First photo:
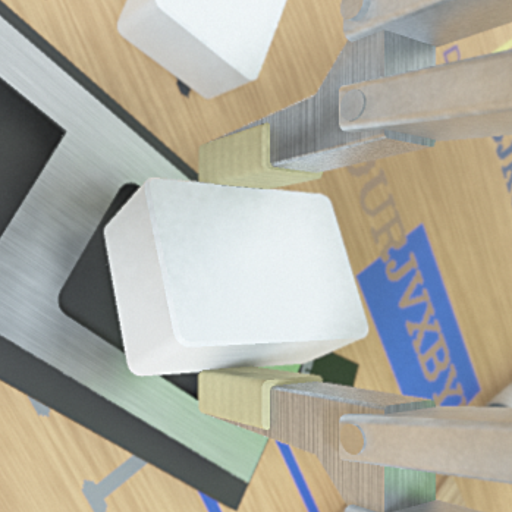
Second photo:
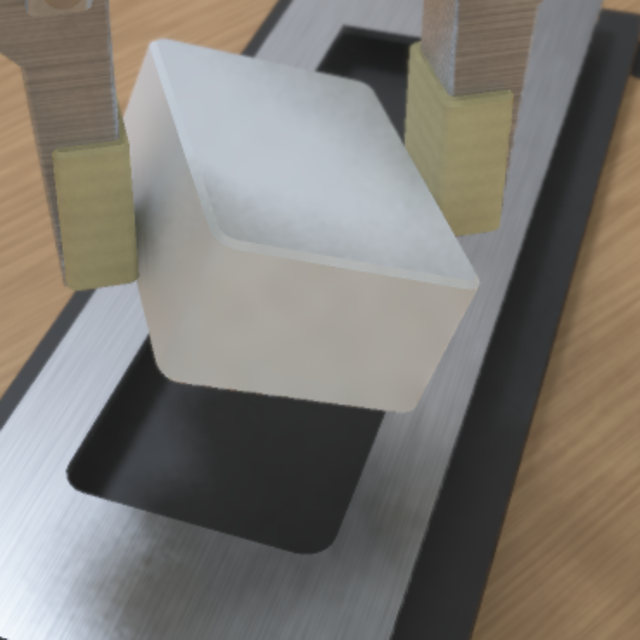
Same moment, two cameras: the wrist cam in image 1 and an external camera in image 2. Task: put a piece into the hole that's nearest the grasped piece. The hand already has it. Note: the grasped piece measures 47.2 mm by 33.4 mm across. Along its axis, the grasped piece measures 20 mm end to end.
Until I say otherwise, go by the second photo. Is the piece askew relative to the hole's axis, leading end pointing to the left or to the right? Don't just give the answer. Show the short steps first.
Leading end at (250, 279)
20 mm back along its center line: (304, 151)
If it were straight, that would be at (247, 153)
The difference has a component of 57.3 px to the right
At about 8.17 px/mm, that's 57.3 / 8.17 = 7.0 mm
Its tail end leans asin(7.0 / 20) = 20° that way, so its leading end points to the left
=> left

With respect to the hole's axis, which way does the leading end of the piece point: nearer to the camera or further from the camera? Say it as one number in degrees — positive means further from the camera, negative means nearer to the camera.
-6

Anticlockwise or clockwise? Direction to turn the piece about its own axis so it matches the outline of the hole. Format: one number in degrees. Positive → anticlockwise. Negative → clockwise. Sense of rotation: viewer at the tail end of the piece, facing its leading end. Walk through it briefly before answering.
Across its leading end, its midline runs from (133, 260) to (359, 297)
Matched to the hole, that would run from (141, 224) to (361, 335)
So it's rolled about 32° anticlockwise
=> -32

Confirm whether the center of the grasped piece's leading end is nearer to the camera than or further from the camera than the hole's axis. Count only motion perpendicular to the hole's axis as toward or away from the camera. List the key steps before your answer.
The second photo: leading end at (250, 279), hole at (254, 388)
The first photo: leading end at (210, 296), hole at (168, 295)
Let g be the gap along the axis, d the offset away from the second photo's camera, and s the offset to the right in the second photo
s ≈ -0.4 mm
In the second photo it looks 13.9 mm out along the axis: 0.72 g + 0.7 d = 13.9
In the first photo it looks 9.2 mm out along the axis: 0.54 g - 0.83 d + 0.17 s = 9.2
Solving: g = 18.5 mm, d = 0.9 mm
=> further
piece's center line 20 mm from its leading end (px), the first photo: (264, 259)
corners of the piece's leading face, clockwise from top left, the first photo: (104, 226), (273, 235), (306, 360), (130, 373)
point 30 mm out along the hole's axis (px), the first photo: (246, 295)
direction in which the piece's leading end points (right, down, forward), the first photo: [-0.47, 0.36, 0.80]
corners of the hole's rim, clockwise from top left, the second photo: (198, 251), (429, 302), (326, 562), (55, 485)
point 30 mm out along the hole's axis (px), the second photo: (252, 213)
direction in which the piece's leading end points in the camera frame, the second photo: [-0.33, 0.82, 0.46]
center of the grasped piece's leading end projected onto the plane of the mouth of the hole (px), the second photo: (251, 383)
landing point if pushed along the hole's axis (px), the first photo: (165, 296)

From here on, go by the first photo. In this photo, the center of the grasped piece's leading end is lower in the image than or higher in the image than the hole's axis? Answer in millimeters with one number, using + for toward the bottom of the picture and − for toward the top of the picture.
0.2

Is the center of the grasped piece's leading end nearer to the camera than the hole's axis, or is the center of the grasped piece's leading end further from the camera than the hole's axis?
nearer

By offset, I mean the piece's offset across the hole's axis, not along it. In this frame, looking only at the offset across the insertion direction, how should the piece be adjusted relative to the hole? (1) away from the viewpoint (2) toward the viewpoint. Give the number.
1
